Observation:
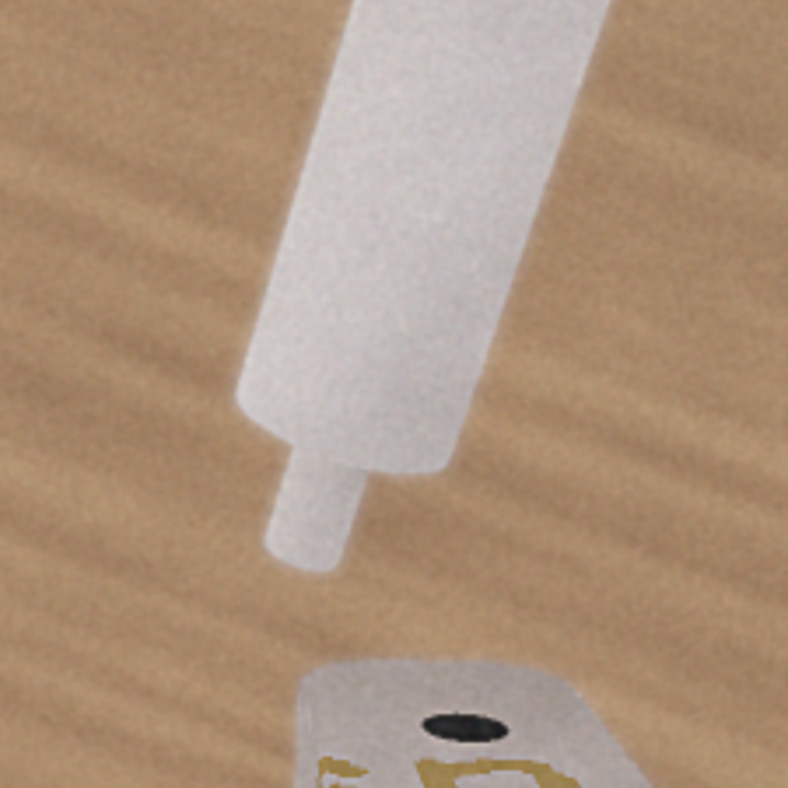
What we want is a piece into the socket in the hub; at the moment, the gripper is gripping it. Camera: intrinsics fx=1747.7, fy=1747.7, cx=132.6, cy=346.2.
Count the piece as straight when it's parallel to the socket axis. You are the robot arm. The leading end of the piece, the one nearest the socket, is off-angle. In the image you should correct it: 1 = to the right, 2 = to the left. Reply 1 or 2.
1

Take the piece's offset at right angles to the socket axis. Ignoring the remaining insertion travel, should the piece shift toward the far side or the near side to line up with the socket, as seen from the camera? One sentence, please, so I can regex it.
It should shift toward the near side.

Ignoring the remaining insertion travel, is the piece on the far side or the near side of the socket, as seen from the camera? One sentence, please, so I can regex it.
It is on the far side.

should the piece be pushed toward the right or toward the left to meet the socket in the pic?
toward the right

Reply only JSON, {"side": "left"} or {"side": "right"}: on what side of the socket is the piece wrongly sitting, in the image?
{"side": "left"}

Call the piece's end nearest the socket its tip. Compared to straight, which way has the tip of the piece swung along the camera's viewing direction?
Away from the camera

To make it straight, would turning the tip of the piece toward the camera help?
Yes
